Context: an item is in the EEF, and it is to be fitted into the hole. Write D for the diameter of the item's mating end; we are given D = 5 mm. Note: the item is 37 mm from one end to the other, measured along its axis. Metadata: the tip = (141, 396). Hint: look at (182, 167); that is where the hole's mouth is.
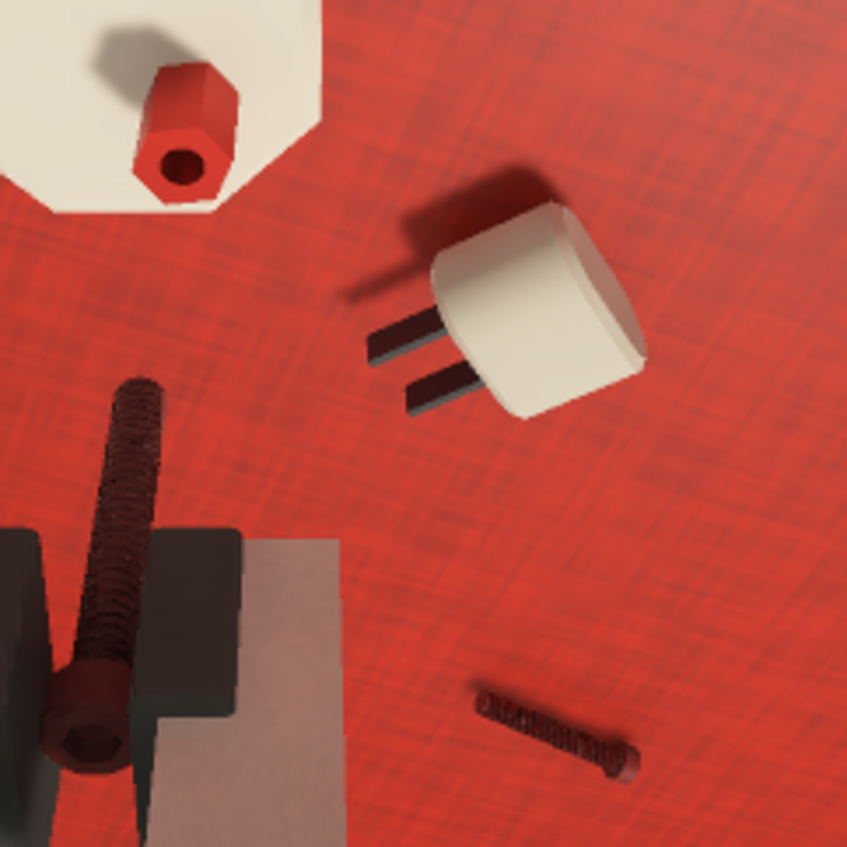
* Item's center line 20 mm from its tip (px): (117, 559)
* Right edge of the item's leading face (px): (167, 399)
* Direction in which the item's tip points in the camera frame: [0.00, -0.46, 0.89]
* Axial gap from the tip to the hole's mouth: 38 mm
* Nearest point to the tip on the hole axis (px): (148, 407)
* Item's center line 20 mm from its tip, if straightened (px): (114, 572)
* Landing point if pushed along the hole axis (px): (176, 156)
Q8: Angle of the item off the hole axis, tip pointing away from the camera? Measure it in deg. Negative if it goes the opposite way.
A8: 4
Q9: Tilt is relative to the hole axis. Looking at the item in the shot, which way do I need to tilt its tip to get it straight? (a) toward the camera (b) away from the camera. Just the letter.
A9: a
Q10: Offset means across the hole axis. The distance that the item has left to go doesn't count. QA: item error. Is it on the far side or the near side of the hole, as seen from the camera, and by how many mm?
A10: Near side, 1 mm
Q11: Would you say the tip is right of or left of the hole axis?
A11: Left
